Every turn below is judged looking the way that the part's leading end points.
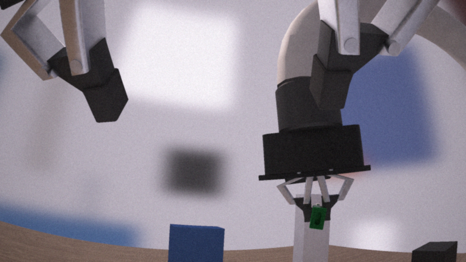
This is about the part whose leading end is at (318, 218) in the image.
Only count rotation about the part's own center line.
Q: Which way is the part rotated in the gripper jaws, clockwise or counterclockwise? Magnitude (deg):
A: counterclockwise, 12°
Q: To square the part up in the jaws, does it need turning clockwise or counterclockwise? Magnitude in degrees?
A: clockwise, 12°
